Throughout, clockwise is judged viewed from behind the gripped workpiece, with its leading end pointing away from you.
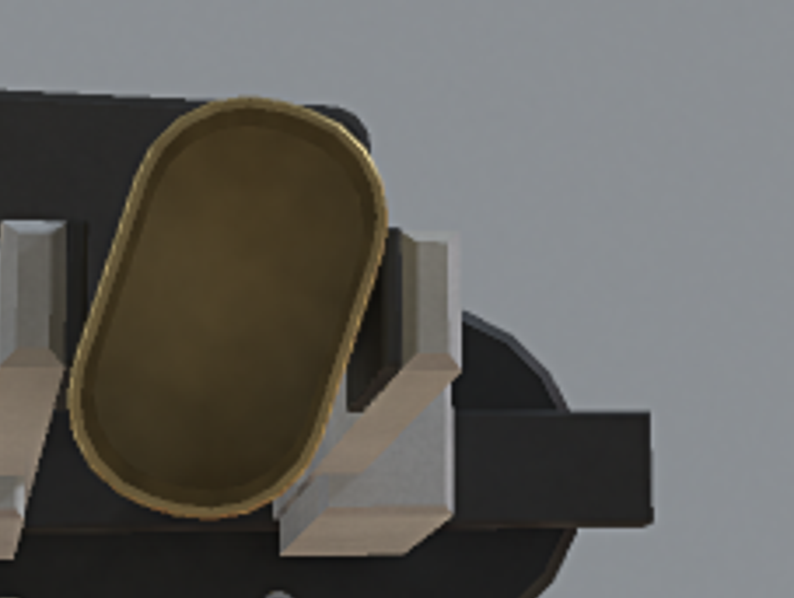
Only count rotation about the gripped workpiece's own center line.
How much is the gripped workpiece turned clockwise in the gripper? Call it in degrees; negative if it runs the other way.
-16.4
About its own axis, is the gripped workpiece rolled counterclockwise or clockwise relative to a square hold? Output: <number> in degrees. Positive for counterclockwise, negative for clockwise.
16.4
